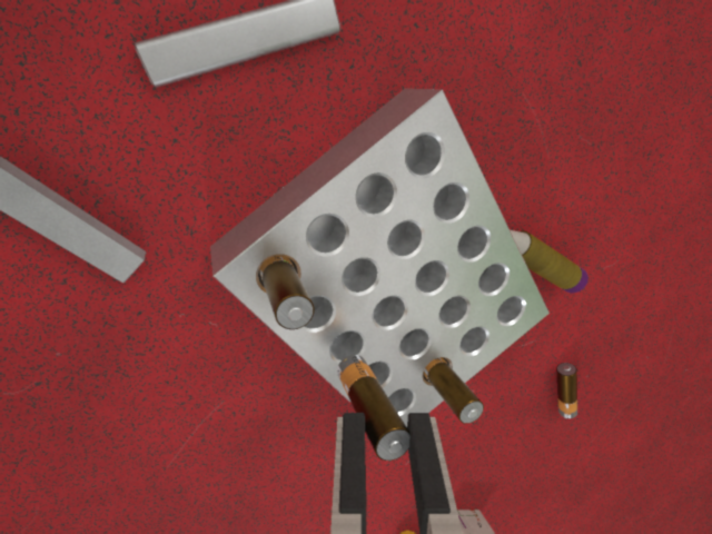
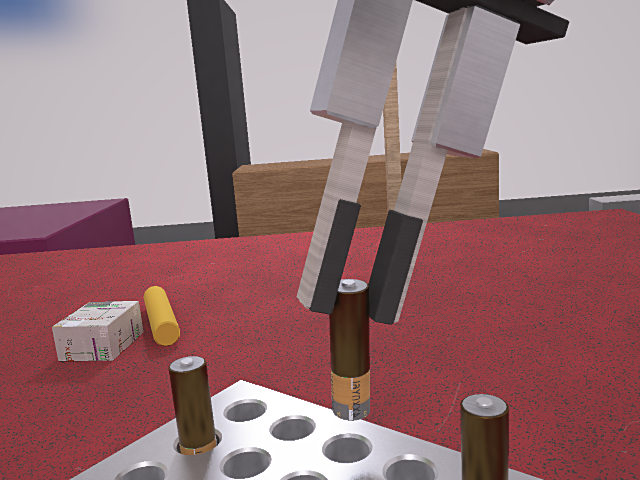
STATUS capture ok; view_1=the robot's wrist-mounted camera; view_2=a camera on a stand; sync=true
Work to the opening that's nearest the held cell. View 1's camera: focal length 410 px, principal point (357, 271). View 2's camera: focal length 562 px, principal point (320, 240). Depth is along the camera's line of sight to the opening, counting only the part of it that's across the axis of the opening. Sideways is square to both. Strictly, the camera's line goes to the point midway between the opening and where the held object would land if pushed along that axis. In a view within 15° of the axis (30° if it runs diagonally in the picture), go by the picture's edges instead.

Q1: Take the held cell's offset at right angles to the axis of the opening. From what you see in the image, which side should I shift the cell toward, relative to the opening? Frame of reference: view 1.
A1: The right
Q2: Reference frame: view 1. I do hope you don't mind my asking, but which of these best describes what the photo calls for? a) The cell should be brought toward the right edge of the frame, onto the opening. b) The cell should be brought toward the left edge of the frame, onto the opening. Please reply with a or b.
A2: a
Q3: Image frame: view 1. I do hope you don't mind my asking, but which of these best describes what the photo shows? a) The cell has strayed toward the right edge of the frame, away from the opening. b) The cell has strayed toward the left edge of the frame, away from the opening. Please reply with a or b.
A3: b
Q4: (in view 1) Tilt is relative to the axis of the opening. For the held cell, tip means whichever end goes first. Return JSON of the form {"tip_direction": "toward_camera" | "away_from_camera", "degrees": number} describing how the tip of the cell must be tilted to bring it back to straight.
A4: {"tip_direction": "toward_camera", "degrees": 4}
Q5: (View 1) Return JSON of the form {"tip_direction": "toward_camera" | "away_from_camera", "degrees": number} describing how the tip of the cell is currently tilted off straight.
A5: {"tip_direction": "away_from_camera", "degrees": 4}
